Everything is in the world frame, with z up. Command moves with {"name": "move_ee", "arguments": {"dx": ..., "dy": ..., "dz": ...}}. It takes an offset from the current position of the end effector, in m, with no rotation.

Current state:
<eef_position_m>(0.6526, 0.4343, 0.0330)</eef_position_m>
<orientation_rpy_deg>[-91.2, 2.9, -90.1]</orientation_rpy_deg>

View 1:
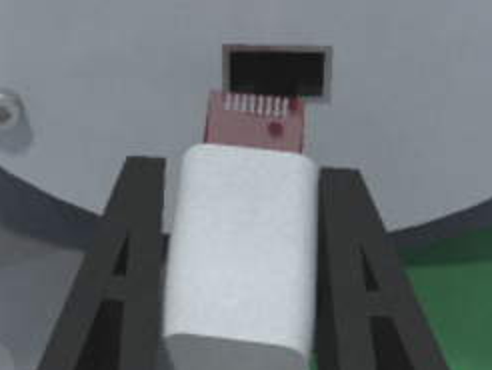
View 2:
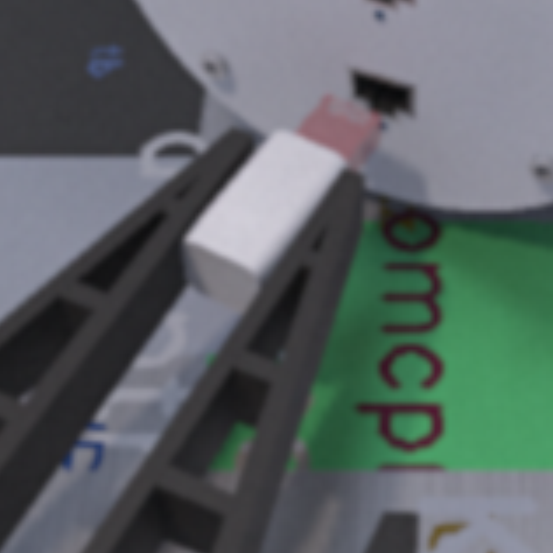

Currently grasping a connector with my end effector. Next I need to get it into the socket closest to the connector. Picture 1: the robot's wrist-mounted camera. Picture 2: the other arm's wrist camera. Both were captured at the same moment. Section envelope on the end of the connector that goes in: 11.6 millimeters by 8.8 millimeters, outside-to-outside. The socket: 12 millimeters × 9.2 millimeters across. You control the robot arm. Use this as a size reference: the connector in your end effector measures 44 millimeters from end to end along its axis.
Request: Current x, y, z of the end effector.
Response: (0.6526, 0.4343, 0.0330)
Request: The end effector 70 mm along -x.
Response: {"name": "move_ee", "arguments": {"dx": -0.0700, "dy": 0.0000, "dz": 0.0000}}
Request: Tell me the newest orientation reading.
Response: [-91.2, 2.9, -90.1]
